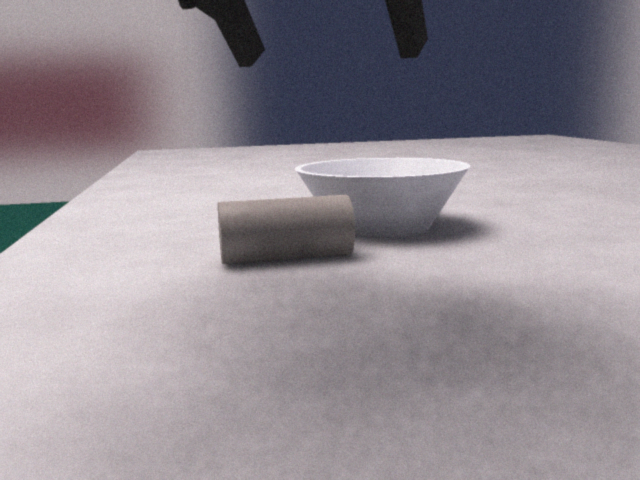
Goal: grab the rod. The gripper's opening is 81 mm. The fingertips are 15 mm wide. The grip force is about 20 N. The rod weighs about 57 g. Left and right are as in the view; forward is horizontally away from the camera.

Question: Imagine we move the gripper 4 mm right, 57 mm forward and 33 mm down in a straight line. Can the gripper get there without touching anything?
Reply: Yes
